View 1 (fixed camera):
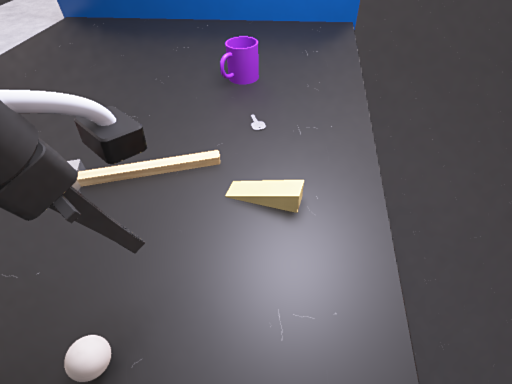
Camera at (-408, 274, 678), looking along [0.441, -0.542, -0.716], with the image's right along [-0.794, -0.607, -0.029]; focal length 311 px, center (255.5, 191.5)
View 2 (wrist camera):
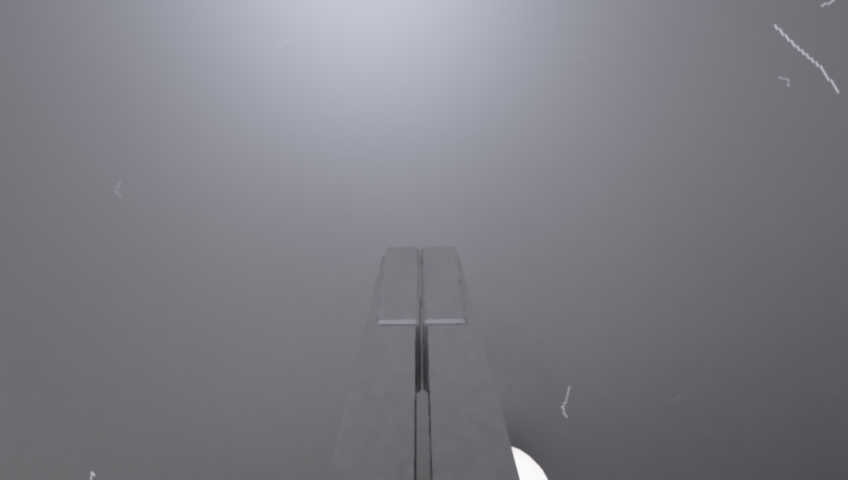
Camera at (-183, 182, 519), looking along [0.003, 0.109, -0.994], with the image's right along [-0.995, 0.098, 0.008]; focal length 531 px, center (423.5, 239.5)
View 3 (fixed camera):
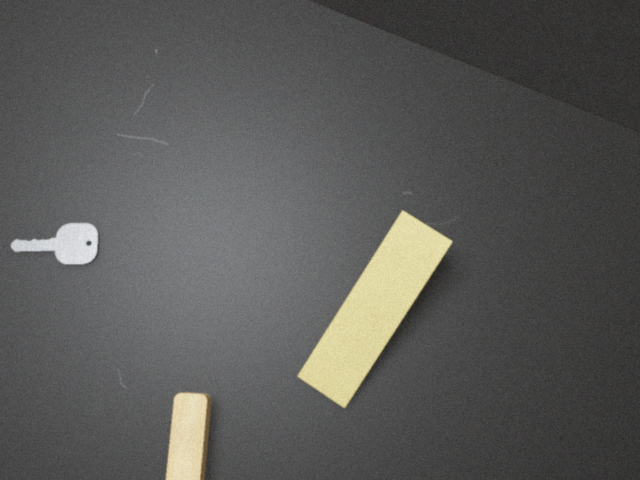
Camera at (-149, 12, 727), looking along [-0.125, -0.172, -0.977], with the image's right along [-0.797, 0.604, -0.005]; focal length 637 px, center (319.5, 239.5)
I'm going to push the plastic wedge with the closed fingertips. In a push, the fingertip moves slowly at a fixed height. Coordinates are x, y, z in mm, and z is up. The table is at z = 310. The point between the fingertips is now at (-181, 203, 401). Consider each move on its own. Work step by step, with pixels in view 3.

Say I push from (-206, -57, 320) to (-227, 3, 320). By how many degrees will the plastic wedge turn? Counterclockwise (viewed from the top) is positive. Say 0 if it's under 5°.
Center of mass: (386, 289)
Path: (330, 239) to (413, 292)
Looking along the push, its line passes 8 mm left of the center of mass.
Pushing on the left turns it clockwise.
Answer: -35

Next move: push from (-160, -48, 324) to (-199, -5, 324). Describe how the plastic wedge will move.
Center of mass: (386, 289)
Path: (280, 291) to (370, 307)
Looking along the push, its line passes 13 mm right of the center of mass.
Pushing on the right turns it counterclockwise.
Answer: It slides, and turns counterclockwise by about 25° (seen from above).

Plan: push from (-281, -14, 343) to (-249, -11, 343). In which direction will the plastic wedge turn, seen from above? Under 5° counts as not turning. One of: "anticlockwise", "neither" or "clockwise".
Center of mass: (386, 289)
Path: (468, 213) to (431, 247)
The line of the push goes through the center of mass.
That leaves almost no lever to turn it.
Answer: neither

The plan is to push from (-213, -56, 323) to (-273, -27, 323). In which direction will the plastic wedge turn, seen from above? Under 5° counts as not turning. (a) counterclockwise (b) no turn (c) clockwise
Center of mass: (386, 289)
Path: (339, 232) to (438, 213)
Looking along the push, its line passes 42 mm left of the center of mass.
Pushing on the left turns it clockwise.
Answer: c

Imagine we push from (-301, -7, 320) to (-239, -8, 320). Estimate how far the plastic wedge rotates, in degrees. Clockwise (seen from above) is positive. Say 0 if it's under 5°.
Center of mass: (386, 289)
Path: (490, 212) to (415, 268)
The line of the push goes through the center of mass.
That leaves almost no lever to turn it.
Answer: 0
